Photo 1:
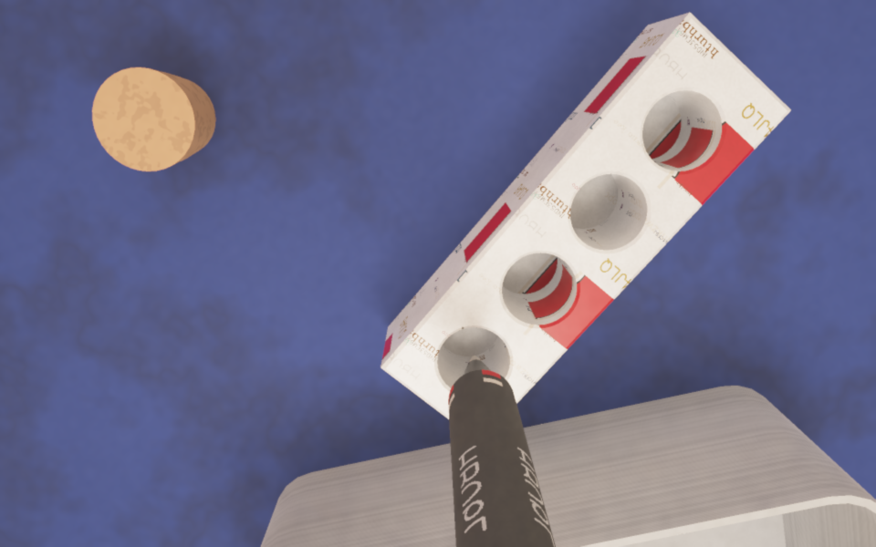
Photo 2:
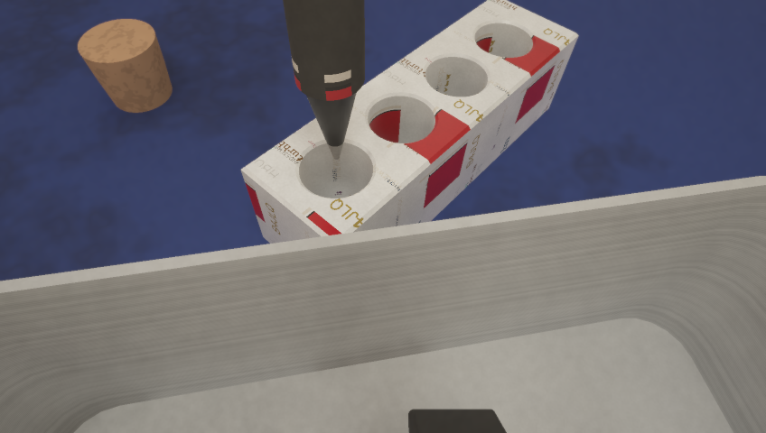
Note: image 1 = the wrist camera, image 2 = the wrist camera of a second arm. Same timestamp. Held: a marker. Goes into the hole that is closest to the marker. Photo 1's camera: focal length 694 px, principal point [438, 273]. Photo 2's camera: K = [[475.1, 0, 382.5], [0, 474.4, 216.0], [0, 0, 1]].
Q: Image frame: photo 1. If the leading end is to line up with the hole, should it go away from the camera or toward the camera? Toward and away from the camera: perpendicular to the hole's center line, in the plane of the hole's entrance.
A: Away
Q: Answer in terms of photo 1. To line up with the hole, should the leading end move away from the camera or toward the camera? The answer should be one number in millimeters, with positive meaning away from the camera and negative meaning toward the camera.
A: 2.3
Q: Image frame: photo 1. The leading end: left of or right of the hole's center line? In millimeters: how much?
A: Right, 0.4 mm
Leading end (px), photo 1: [474, 358]
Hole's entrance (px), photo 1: [473, 363]
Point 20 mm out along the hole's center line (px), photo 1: [478, 389]
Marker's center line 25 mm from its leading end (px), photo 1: [479, 391]
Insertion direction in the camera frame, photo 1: [-0.01, -0.26, 0.97]
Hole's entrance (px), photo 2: [336, 167]
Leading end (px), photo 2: [336, 157]
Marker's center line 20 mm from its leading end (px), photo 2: [332, 108]
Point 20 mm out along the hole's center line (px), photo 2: [332, 119]
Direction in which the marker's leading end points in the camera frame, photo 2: [-0.03, 0.58, 0.82]
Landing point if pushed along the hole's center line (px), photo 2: [336, 161]
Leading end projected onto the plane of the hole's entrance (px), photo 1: [474, 356]
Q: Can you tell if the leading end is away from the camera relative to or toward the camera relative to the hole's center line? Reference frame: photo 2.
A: Away
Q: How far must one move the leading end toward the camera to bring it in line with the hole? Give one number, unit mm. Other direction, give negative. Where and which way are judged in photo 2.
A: 2.3
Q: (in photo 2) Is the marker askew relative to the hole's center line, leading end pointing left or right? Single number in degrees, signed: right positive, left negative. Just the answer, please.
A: 0
